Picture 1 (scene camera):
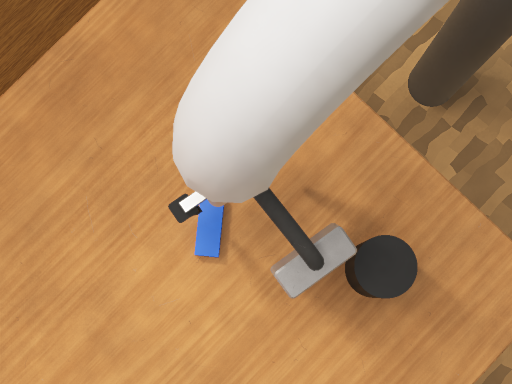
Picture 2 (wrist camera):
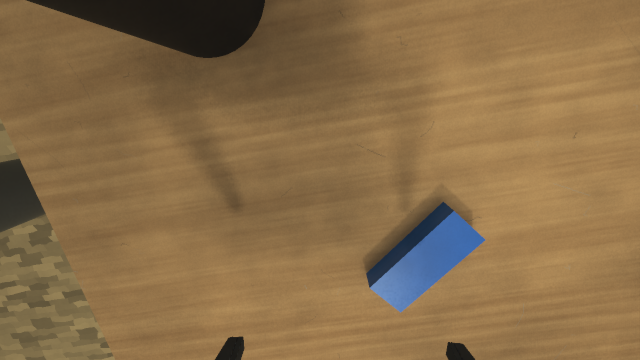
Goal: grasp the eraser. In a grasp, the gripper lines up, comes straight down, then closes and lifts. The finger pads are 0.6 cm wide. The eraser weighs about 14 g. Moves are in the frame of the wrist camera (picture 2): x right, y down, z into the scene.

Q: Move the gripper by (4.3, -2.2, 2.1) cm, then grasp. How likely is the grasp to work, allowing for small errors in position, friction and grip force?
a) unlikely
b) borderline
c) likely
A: a

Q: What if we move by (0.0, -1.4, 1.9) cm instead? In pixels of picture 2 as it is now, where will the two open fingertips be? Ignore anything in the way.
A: (255, 289) and (428, 294)
